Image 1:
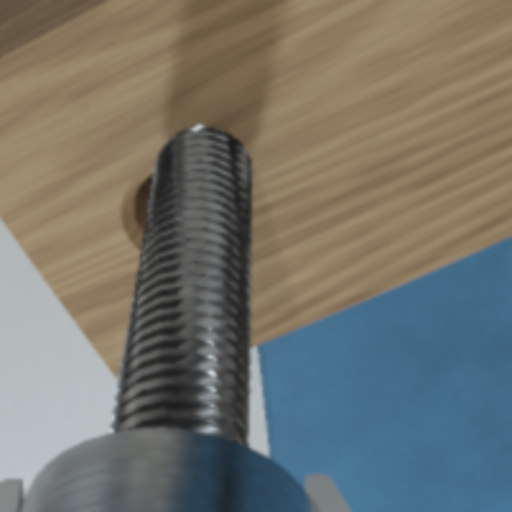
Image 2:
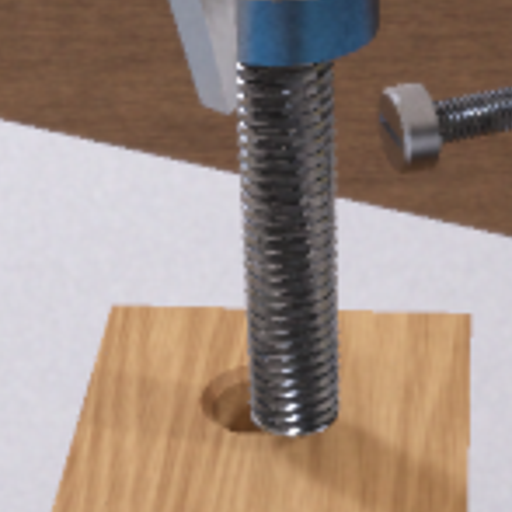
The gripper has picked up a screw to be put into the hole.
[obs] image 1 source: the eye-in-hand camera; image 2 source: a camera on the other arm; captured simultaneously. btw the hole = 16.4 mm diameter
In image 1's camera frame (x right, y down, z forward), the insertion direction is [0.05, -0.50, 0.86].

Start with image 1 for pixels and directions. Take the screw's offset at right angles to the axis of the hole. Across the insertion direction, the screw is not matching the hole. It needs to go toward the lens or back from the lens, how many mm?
Back from the lens, 11 mm.
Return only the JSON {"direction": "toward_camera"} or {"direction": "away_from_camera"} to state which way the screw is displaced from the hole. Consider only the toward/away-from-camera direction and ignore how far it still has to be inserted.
{"direction": "toward_camera"}
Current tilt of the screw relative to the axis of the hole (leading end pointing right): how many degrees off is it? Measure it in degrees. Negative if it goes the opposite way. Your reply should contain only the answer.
3
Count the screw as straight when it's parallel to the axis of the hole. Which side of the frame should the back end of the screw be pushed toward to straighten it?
Right
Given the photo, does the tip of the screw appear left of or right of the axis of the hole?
Right
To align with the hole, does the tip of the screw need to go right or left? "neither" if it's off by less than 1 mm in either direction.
Left
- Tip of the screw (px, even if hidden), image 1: [204, 167]
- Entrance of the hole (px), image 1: [180, 214]
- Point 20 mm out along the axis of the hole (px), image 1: [178, 281]
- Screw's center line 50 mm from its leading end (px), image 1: [185, 374]
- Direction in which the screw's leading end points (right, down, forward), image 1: [0.09, -0.53, 0.84]
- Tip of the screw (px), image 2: [295, 414]
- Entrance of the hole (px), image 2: [257, 398]
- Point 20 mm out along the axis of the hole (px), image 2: [253, 308]
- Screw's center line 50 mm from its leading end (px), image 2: [287, 164]
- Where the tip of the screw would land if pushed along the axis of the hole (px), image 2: [296, 429]
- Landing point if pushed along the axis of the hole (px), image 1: [204, 157]
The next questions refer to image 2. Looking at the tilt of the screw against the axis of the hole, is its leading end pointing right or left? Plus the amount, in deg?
0°
